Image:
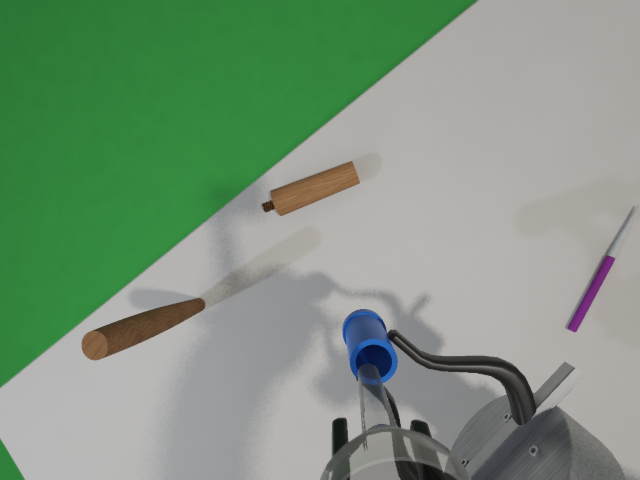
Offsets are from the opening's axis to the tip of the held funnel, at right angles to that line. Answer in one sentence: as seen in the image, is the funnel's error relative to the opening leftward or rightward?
Its error is leftward.
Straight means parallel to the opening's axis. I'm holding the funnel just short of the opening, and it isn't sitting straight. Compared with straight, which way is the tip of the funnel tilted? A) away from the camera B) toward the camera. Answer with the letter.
A
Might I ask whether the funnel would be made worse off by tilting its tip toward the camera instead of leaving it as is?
No
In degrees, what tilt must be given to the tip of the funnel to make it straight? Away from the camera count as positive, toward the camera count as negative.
-3°
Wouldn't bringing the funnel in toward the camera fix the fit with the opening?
Yes
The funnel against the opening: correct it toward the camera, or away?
toward the camera
